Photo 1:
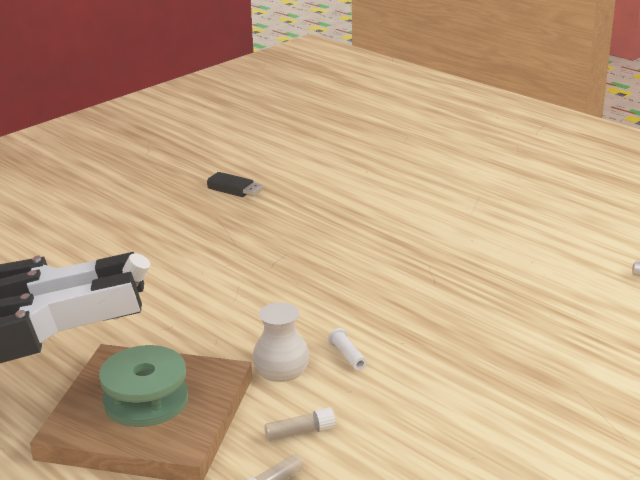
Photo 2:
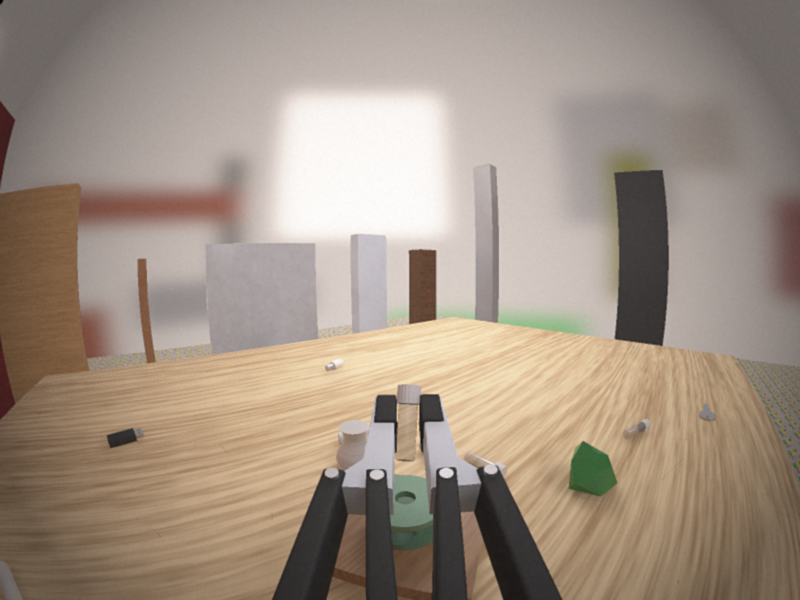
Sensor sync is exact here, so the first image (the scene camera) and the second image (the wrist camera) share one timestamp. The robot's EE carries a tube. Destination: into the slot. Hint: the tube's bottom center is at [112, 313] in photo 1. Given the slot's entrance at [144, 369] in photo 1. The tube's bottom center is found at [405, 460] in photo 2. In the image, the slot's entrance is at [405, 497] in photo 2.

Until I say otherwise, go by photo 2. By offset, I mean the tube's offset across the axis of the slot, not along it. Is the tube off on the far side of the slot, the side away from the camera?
No
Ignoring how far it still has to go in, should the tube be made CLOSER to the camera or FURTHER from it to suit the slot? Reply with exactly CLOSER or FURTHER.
FURTHER
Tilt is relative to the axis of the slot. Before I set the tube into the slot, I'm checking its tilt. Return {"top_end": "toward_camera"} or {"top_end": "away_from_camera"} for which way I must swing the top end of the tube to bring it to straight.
{"top_end": "toward_camera"}
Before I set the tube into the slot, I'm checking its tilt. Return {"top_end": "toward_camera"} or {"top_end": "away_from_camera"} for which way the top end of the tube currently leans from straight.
{"top_end": "away_from_camera"}
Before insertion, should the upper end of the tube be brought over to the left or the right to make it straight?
left
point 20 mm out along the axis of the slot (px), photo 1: [140, 337]
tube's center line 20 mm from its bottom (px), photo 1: [127, 284]
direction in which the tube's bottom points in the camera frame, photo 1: [-0.47, 0.76, 0.45]
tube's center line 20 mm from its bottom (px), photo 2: [407, 418]
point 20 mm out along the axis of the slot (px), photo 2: [405, 470]
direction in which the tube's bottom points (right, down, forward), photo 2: [-0.06, 0.93, -0.37]
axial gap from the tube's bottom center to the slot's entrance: 35 mm
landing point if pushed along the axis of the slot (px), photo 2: [405, 512]
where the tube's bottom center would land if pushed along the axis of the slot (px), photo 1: [119, 370]
